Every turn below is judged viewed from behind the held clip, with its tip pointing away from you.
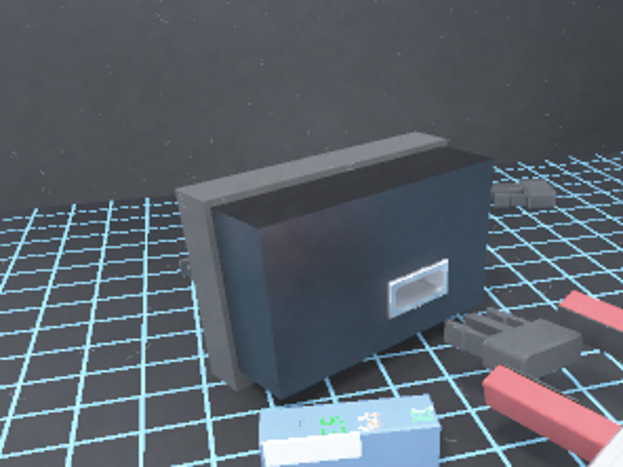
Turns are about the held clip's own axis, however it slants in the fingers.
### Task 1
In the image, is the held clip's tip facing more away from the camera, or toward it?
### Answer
away
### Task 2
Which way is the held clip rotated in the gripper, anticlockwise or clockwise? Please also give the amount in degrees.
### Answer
clockwise, 22 deg
